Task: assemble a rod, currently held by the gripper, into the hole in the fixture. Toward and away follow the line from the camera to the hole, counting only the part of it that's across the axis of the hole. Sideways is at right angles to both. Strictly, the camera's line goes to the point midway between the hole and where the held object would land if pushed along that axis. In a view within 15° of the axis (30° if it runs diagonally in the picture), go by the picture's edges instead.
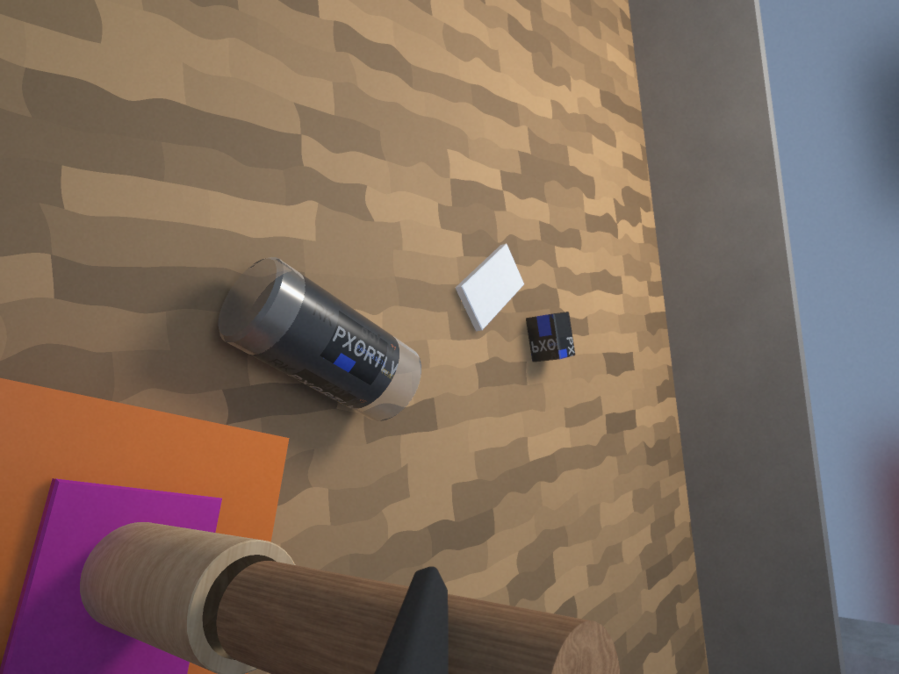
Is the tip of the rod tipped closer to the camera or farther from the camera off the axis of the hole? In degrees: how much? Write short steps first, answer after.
If it were straight, the rod would be seen about 35° from end-on
It's seen about 35° from end-on
Its back end leans 35 - 35 = 0°
Answer: 0°
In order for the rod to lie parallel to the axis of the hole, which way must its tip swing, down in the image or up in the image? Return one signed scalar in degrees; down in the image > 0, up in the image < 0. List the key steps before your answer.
Tip at (260, 610)
50 mm back along its center line: (402, 650)
If it were straight, that would be at (402, 650)
The difference has a component of 0.4 px up in the image
At about 5.57 px/mm, that's 0.4 / 5.57 = 0.1 mm
Its back end leans asin(0.1 / 50) = 0° that way
Answer: 0
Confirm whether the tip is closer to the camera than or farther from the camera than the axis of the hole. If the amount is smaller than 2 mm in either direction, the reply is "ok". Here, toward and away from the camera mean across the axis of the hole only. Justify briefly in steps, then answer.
Tip at (260, 610), hole at (249, 606)
Gap along the axis ≈ 5.0 mm
Pushed straight in, it lands at (249, 607)
Its miss has a component of 1.2 px farther from the camera
Scale that way ≈ 3.29 px/mm
Offset = 1.2 / 3.29 = 0.4 mm
Answer: ok
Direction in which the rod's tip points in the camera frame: [-0.76, 0.11, 0.64]
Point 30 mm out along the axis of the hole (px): (322, 626)
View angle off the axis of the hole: 34°
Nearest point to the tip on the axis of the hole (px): (260, 609)
